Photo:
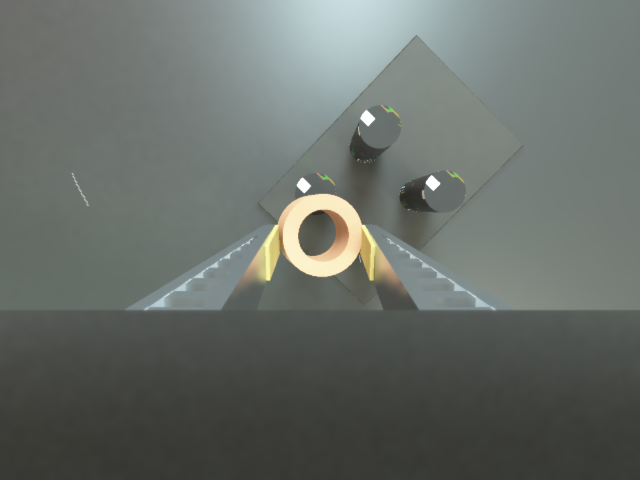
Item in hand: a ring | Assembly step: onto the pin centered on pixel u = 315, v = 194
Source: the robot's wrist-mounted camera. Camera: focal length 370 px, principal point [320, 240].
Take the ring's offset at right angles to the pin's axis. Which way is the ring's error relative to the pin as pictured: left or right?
Left
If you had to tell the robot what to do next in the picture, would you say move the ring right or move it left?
I'd say move it right.
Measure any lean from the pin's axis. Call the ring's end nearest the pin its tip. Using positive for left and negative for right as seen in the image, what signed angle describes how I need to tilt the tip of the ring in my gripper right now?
-14.3°
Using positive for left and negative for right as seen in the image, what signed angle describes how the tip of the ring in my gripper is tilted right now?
14.3°
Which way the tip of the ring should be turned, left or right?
It should be turned to the right.
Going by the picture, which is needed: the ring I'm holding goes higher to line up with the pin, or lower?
higher
